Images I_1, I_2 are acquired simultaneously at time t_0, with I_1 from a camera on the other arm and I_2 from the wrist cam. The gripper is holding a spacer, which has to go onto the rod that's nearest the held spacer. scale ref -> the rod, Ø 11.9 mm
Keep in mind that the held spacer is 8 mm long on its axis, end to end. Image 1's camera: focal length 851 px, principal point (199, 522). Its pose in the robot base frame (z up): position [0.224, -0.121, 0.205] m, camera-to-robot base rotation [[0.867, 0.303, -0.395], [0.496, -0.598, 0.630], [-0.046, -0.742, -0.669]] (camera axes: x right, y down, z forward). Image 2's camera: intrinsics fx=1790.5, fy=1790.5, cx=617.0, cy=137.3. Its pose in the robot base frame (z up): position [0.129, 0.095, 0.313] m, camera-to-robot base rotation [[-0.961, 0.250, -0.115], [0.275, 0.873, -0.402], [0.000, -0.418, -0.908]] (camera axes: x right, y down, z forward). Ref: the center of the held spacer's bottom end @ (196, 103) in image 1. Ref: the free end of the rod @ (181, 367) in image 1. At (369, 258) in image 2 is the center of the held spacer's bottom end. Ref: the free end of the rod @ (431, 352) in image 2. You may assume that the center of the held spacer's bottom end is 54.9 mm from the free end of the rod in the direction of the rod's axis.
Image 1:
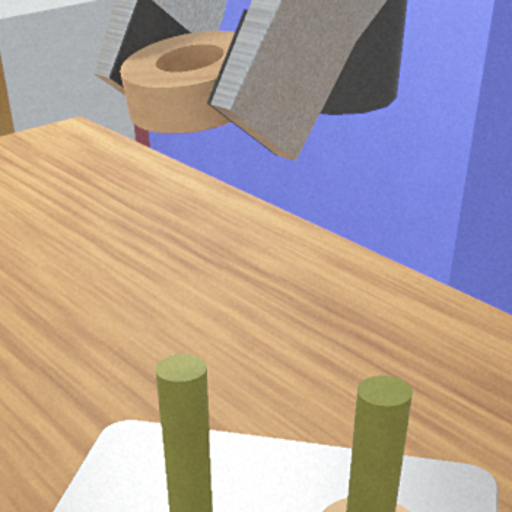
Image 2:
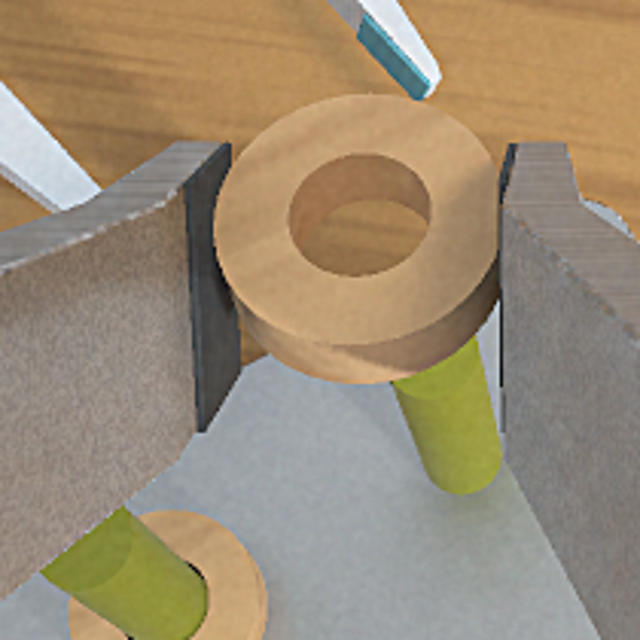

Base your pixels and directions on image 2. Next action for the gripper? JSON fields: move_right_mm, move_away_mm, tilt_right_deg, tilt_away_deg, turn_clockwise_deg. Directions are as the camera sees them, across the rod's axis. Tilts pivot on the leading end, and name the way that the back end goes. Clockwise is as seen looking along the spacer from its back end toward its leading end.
{"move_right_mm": 3.1, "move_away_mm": 7.9, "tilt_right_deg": -3, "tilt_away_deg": -7, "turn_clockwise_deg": 0}
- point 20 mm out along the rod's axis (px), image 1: (175, 287)
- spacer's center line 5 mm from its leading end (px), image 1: (192, 76)
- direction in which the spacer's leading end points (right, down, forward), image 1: [0.15, 0.67, 0.73]
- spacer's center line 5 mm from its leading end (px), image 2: (364, 231)
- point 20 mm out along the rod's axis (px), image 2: (414, 298)
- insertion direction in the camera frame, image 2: [0.00, 0.42, 0.91]
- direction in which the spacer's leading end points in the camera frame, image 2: [-0.01, 0.54, 0.84]
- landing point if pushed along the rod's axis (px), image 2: (426, 419)
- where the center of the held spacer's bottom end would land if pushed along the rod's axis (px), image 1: (207, 353)

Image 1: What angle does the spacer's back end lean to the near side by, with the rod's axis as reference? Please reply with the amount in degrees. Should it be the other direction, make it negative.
5.0

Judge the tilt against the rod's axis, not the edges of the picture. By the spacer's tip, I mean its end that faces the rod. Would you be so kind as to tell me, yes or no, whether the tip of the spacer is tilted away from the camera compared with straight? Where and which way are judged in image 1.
Yes
